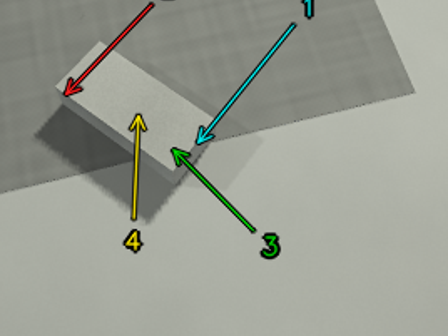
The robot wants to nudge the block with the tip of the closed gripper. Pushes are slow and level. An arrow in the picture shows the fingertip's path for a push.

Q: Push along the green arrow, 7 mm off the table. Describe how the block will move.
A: It slides along with almost no turn.
